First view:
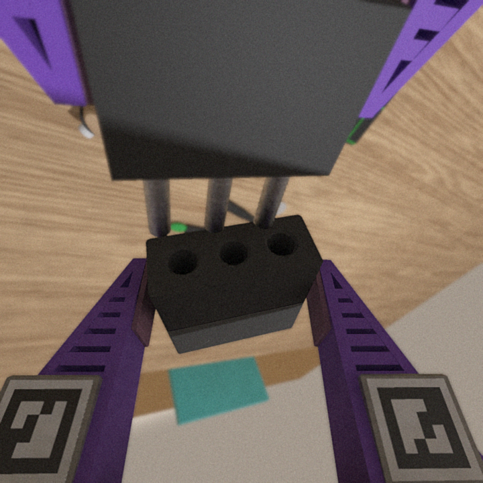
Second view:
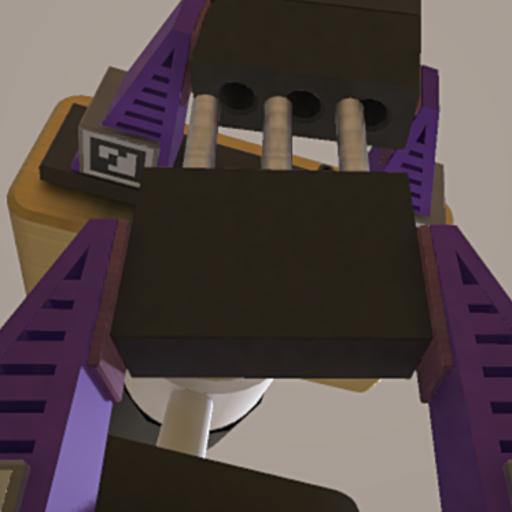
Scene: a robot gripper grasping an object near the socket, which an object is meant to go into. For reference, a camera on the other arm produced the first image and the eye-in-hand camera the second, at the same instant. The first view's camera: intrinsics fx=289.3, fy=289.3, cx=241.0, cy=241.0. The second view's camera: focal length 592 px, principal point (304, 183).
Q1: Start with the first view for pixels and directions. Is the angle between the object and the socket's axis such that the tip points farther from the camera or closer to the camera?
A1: Closer
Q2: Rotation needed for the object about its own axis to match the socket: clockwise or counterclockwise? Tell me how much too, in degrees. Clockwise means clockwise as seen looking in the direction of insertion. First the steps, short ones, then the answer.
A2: Across its tip, its midline runs from (149, 229) to (271, 221)
Matched to the socket, that would run from (149, 229) to (271, 221)
So it's rolled about 0°
Answer: 0°
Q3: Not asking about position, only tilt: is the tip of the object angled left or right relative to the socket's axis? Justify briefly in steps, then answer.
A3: Tip at (214, 225)
30 mm back along its center line: (232, 92)
If it were straight, that would be at (205, 92)
The difference has a component of 27.7 px right
At about 6.75 px/mm, that's 27.7 / 6.75 = 4.1 mm
Its tail end leans asin(4.1 / 30) = 8° that way, so its tip points left
Answer: Left
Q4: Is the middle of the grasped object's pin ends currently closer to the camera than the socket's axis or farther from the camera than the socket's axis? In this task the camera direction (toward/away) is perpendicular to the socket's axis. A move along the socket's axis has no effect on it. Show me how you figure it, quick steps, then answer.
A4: The first view: tip at (214, 225), socket at (233, 251)
The second view: tip at (278, 106), socket at (301, 107)
Let g be the gap along the axis, d the offset away from the first view's camera, and s the offset to the right in the first view
s ≈ -4.3 mm
In the first view it looks 5.9 mm out along the axis: 0.58 g + 0.82 d + 0.04 s = 5.9
In the second view it looks 0.6 mm out along the axis: 0.71 g - 0.7 d + 0.07 s = 0.6
Solving: g = 5.0 mm, d = 3.8 mm
Answer: Farther
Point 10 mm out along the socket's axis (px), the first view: (233, 223)
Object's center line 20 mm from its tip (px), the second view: (276, 202)
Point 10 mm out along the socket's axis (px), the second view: (294, 148)
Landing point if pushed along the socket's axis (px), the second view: (282, 86)
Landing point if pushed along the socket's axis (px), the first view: (215, 238)
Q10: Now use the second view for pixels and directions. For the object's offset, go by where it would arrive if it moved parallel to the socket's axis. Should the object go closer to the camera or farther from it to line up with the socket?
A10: Farther
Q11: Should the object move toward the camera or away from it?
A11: away
